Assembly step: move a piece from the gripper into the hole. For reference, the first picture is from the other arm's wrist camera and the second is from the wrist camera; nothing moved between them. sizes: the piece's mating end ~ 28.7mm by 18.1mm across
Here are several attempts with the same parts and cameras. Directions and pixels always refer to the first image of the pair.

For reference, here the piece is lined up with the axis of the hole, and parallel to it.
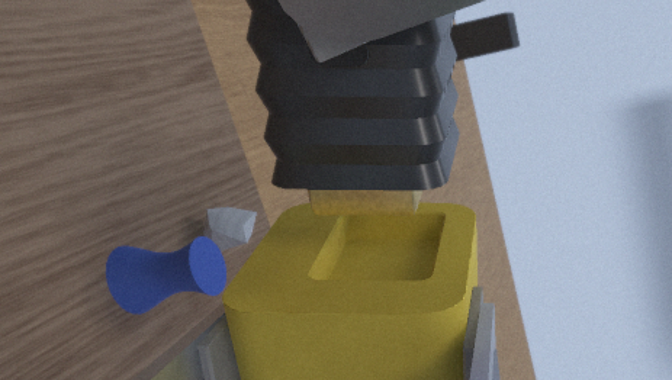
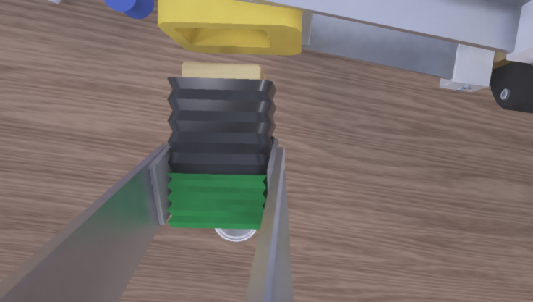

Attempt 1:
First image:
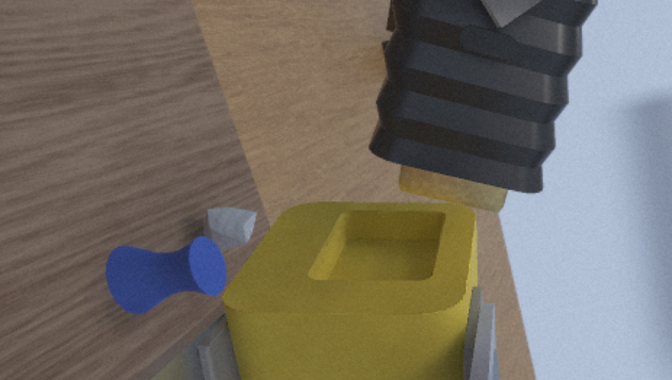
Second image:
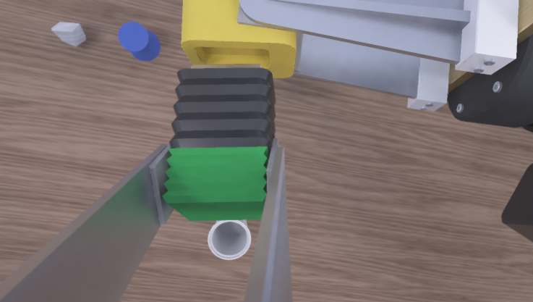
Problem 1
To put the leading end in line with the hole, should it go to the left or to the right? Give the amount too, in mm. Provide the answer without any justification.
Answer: 13.9 mm left
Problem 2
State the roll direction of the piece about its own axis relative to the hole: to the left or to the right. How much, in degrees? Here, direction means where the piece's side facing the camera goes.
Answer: 3 deg right
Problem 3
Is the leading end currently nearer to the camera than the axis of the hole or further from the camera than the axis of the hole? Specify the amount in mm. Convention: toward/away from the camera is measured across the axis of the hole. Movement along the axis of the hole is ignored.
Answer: 2.4 mm nearer
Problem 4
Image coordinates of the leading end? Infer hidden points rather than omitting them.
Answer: [451, 173]
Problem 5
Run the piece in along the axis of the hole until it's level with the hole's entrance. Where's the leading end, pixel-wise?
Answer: [454, 243]
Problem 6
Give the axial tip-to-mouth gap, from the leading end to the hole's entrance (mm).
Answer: 14.0

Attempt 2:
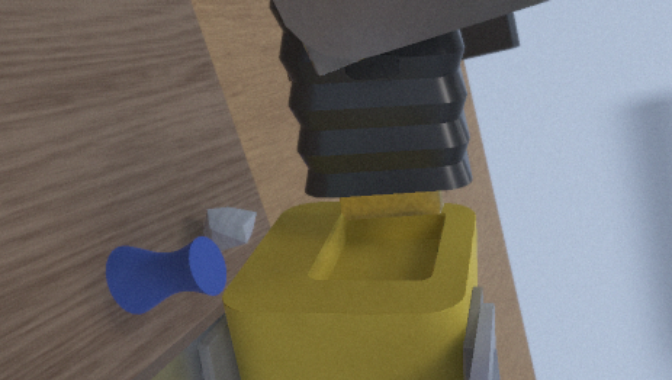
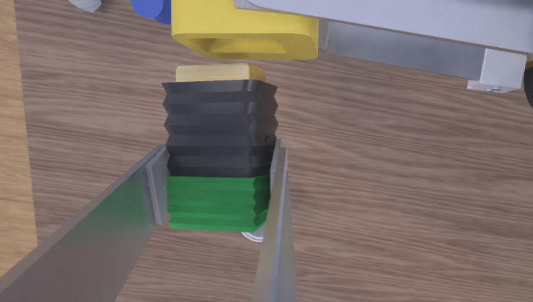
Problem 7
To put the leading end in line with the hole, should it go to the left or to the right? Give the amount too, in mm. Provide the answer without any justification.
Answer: 3.3 mm left
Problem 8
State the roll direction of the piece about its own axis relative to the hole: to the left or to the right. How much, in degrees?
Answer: 7 deg right
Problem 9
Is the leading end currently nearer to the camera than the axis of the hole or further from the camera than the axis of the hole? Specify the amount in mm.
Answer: 5.8 mm further
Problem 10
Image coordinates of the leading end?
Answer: [394, 189]
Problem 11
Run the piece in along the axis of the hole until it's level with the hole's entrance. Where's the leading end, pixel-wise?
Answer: [398, 229]
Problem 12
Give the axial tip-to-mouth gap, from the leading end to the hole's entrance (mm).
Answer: 8.5
